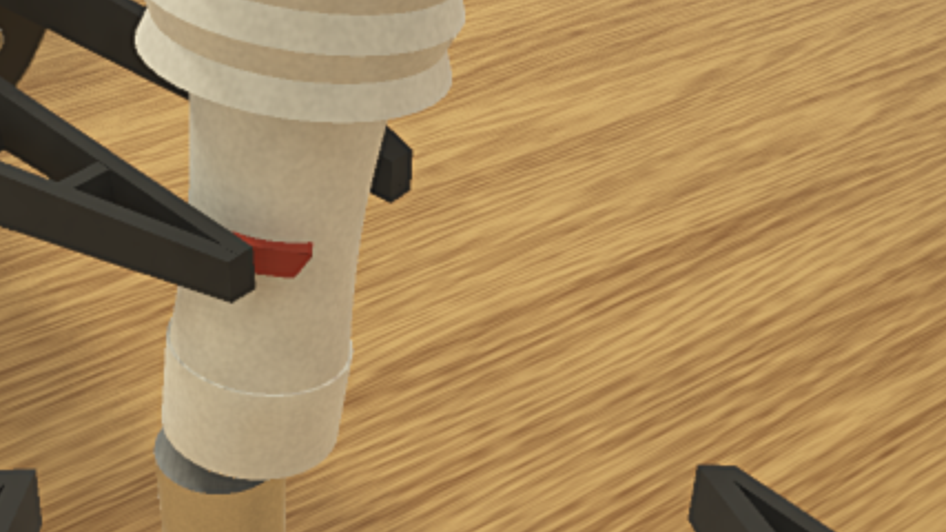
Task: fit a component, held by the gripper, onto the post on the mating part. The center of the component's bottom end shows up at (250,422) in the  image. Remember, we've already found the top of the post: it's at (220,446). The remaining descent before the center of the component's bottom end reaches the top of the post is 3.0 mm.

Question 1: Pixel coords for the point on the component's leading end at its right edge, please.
(337,428)

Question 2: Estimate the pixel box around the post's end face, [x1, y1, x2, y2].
[154, 401, 286, 494]

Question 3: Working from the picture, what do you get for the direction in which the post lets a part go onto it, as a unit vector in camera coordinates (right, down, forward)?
[-0.02, 0.70, 0.71]

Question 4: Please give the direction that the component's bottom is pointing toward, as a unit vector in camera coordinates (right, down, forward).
[-0.12, 0.76, 0.64]

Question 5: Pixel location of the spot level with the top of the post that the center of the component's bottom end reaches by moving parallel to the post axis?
(250,439)

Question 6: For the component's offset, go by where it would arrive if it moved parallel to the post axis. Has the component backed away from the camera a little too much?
Yes

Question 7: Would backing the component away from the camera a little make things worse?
Yes

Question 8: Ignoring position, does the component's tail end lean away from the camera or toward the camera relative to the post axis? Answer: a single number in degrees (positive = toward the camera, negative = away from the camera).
-4.8

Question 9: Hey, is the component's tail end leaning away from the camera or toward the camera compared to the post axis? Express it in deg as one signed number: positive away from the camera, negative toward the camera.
4.8

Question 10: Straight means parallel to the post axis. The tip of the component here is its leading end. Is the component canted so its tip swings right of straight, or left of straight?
Left

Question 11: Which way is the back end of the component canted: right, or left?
It's canted right.

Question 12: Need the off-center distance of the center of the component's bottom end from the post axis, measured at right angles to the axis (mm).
4.1 mm
